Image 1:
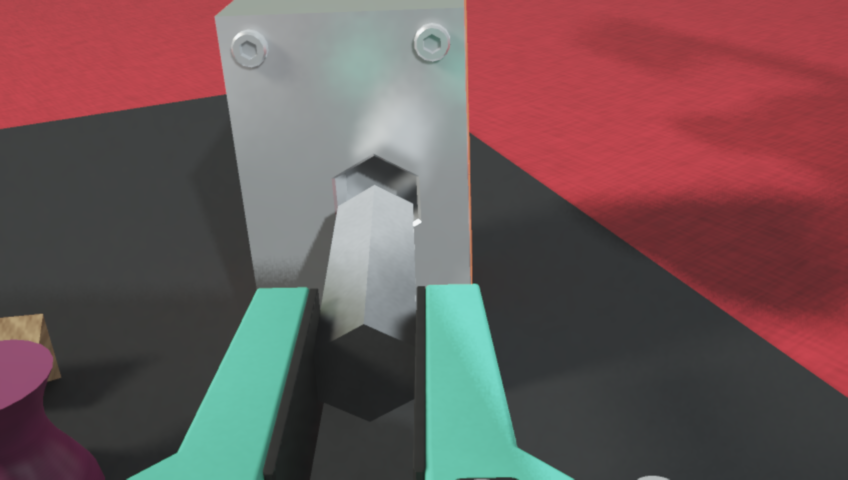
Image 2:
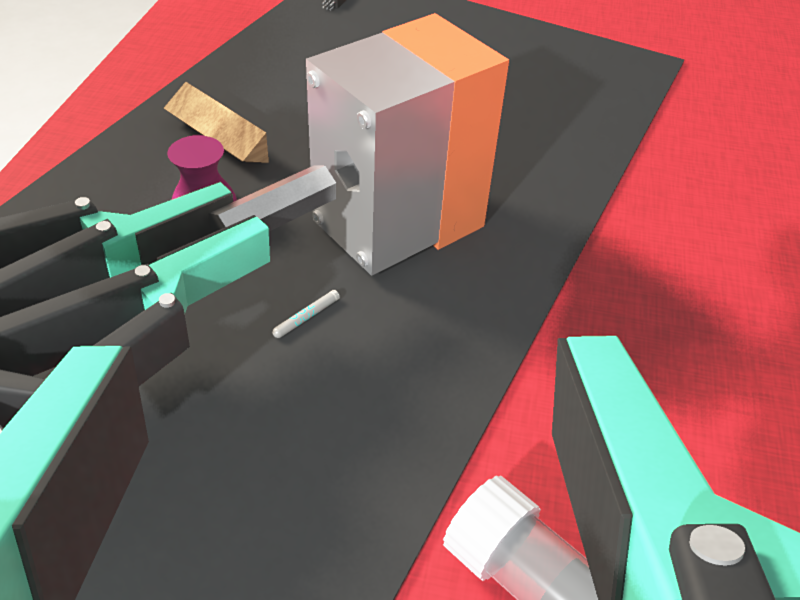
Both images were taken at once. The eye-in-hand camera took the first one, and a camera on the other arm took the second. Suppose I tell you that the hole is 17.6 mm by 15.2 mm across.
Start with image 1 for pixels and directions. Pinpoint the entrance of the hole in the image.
(376, 200)
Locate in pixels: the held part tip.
(376, 224)
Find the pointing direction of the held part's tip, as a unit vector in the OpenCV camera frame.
[-0.02, -0.43, 0.90]
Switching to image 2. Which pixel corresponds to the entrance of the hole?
(346, 171)
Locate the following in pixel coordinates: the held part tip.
(325, 182)
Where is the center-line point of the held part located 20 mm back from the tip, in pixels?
(281, 202)
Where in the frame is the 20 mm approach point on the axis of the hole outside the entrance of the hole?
(302, 190)
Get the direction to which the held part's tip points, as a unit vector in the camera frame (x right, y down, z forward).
[0.74, -0.44, 0.50]
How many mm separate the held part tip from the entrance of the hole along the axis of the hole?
11 mm
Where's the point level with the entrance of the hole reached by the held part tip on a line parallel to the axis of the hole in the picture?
(348, 172)
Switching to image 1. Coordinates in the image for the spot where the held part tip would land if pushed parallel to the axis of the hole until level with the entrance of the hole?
(381, 200)
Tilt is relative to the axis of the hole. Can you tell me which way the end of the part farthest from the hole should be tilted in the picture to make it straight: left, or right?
Left
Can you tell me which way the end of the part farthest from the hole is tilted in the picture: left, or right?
Right
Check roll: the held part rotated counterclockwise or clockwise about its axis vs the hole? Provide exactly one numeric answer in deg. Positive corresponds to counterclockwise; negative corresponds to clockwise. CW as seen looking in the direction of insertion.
-1
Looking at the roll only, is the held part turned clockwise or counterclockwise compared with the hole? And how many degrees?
1° clockwise
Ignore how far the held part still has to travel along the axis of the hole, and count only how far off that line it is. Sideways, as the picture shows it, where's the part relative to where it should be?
Too far right
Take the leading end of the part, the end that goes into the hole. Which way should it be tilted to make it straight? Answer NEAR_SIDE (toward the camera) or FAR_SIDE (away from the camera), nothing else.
NEAR_SIDE
